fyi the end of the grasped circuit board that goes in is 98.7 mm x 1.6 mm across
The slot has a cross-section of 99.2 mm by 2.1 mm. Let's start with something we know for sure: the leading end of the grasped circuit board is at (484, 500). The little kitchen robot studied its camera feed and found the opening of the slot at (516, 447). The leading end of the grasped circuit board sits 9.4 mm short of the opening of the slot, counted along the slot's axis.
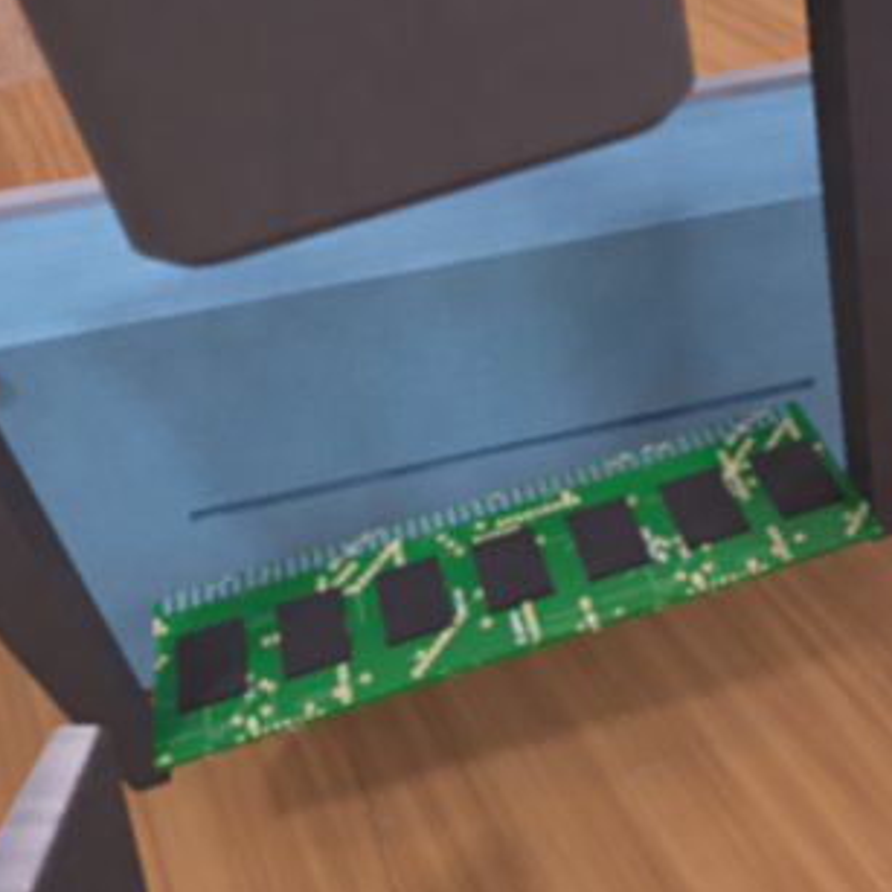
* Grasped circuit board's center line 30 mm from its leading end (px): (529, 643)
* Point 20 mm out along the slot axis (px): (548, 529)
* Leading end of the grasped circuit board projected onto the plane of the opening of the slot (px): (471, 462)
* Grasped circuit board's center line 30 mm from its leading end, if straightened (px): (533, 641)

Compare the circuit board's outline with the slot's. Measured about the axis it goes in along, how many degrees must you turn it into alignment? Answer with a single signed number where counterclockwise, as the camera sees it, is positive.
-7.0 degrees

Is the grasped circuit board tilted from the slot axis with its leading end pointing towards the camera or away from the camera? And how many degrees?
Towards, 0.1°

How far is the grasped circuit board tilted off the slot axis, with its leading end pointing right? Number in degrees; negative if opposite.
1.0

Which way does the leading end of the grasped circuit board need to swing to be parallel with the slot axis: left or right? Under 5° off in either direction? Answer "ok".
ok
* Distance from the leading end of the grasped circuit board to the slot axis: 7 mm
